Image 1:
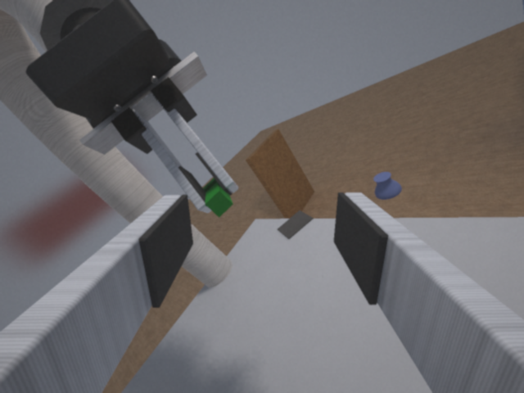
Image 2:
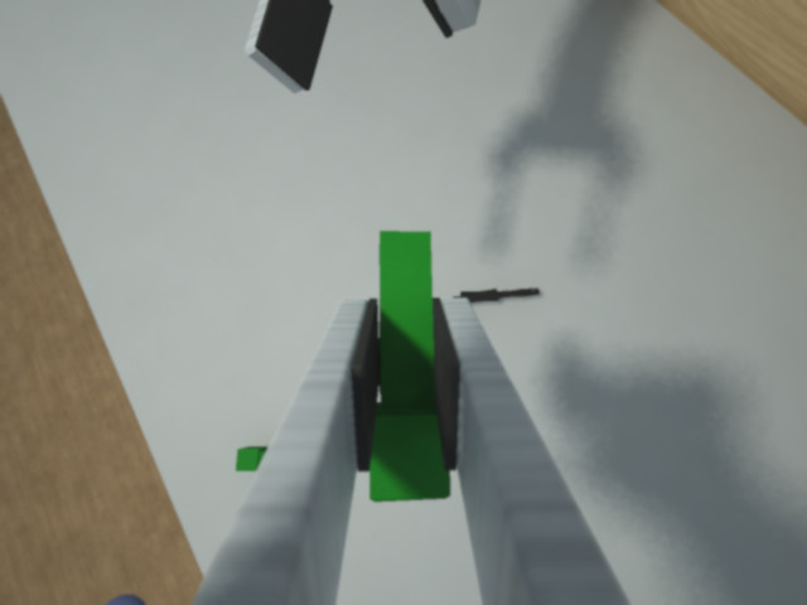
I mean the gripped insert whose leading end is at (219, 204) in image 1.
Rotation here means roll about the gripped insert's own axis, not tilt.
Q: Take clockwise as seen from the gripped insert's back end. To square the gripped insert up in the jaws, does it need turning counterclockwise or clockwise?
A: Counterclockwise
